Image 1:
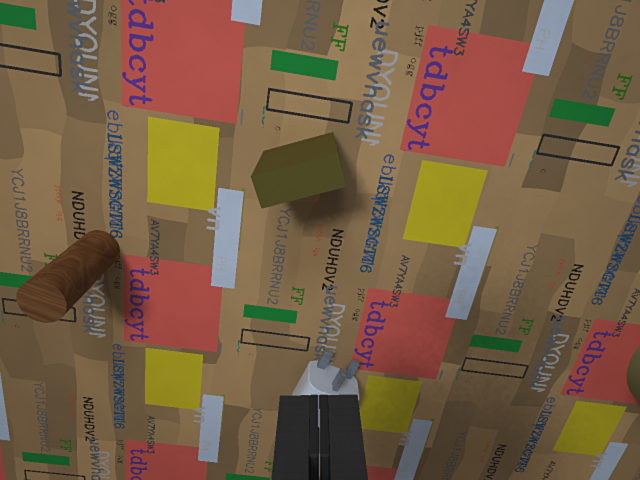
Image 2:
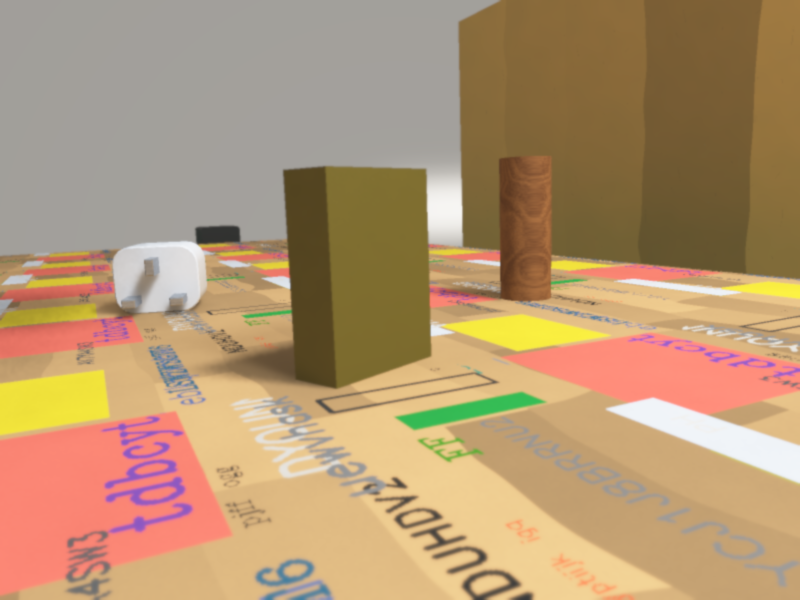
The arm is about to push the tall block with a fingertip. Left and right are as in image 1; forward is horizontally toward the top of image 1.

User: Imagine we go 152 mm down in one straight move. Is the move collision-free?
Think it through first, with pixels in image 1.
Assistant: Path of the gripper's tip: (318, 408) to (316, 223)
Height above the table: 179 mm to 28 mm
Nothing is in the way.
Answer: Yes
